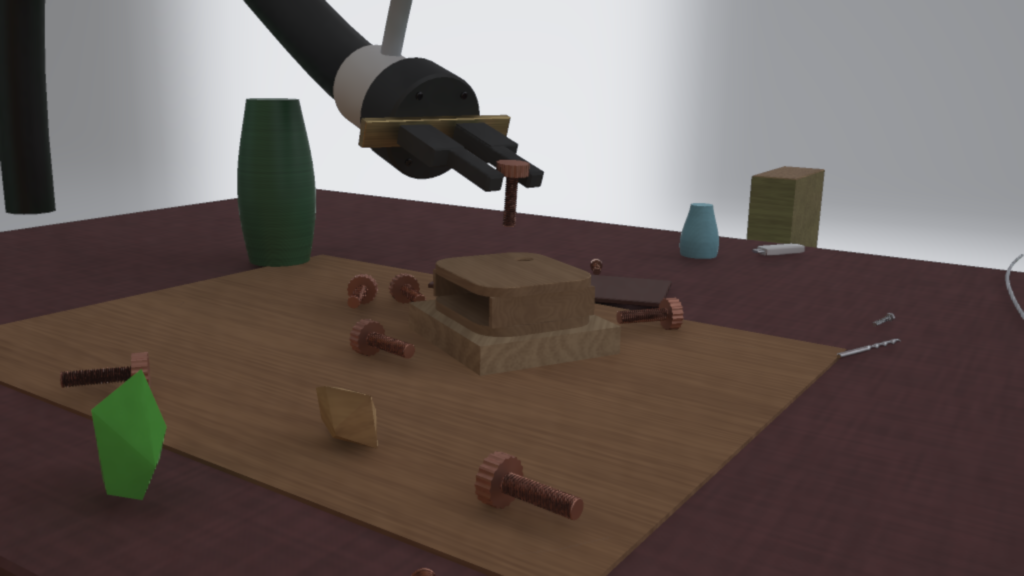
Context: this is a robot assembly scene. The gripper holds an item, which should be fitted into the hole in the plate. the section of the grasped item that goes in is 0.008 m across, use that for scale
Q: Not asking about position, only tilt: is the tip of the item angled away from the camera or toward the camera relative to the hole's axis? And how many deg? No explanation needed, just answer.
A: 4 degrees away
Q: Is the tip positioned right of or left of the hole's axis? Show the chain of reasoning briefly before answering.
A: Tip at x=509, y=225, hole at x=523, y=259
Gap along the axis ≈ 18.7 mm
Pushed straight in, it lands at x=508, y=256
Its miss has a component of 15.5 px left
Scale that way ≈ 1.69 px/mm
Offset = 15.5 / 1.69 = 9.2 mm
Final answer: left
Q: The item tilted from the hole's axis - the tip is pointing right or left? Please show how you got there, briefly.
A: Tip at x=509, y=225
30 mm back along its center line: x=512, y=175
If it were straight, that would be at x=509, y=174
The difference has a component of 2.4 px right
At about 1.72 px/mm, that's 2.4 / 1.72 = 1.4 mm
Its rear end leans asin(1.4 / 30) = 3° that way, so its tip points left
Final answer: left
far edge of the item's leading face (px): x=509, y=224
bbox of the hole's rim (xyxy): [516, 257, 531, 260]
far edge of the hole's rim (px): x=523, y=257
